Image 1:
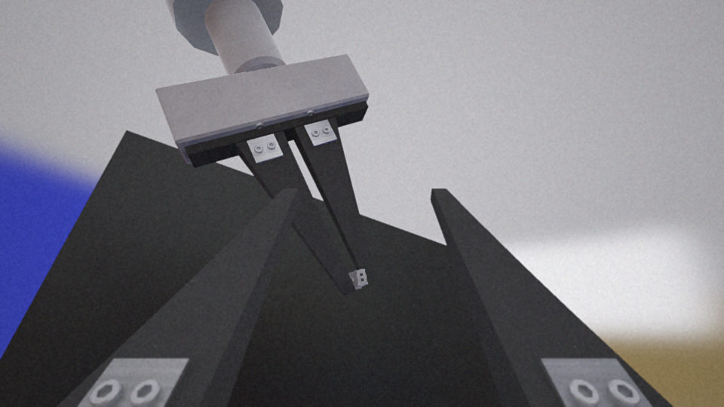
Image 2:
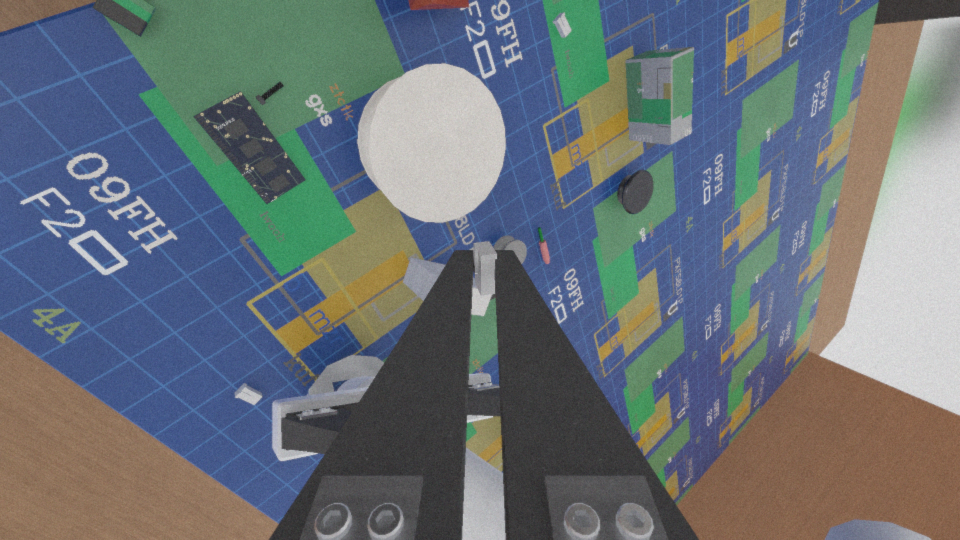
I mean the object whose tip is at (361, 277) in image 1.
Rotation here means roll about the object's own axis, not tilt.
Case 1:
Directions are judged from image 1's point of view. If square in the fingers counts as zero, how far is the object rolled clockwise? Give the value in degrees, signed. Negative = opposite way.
+15
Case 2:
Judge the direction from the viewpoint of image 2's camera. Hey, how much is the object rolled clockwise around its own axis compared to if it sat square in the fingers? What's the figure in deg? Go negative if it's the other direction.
-15
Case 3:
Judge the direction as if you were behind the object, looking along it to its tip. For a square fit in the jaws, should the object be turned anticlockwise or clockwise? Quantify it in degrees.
Clockwise, 15°
